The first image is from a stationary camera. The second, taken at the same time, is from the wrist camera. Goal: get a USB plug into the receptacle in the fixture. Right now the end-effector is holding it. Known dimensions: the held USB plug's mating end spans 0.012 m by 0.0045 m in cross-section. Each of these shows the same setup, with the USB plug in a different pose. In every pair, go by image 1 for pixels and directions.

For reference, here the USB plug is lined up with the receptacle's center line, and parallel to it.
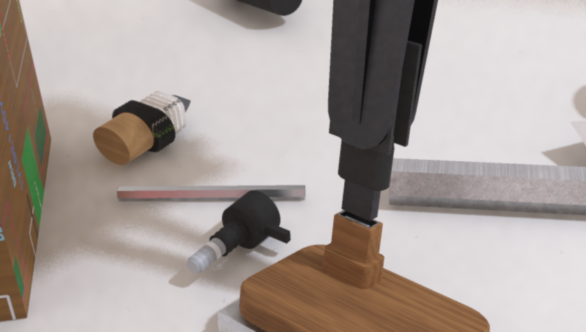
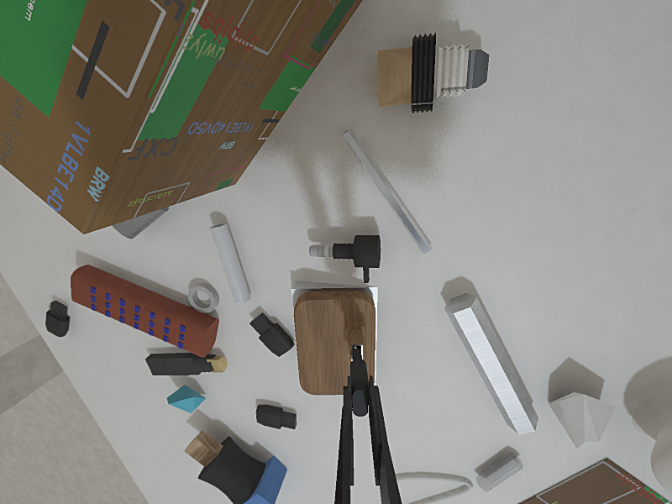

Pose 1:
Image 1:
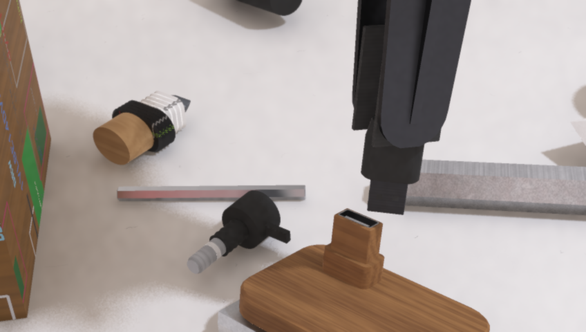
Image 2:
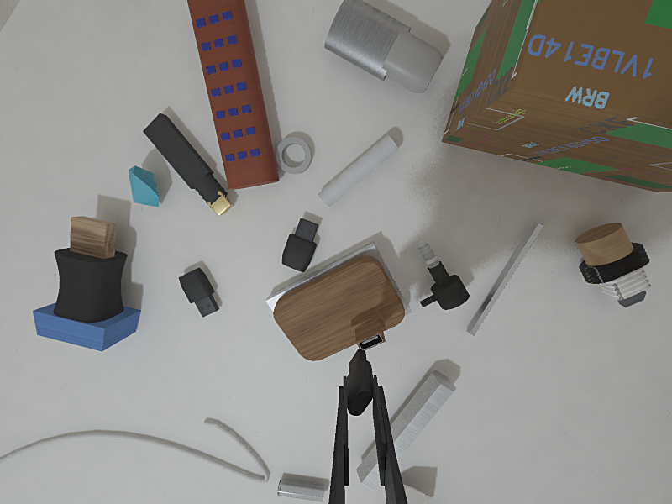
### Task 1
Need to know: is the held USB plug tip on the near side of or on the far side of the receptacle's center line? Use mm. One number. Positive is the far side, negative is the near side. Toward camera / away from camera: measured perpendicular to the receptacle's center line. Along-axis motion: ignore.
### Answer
-4

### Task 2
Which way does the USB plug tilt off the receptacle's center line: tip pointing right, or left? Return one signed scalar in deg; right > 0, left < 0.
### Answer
0

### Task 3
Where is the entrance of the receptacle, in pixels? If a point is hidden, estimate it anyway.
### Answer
(358, 218)

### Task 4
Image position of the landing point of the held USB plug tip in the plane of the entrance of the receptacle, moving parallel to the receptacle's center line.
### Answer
(382, 227)
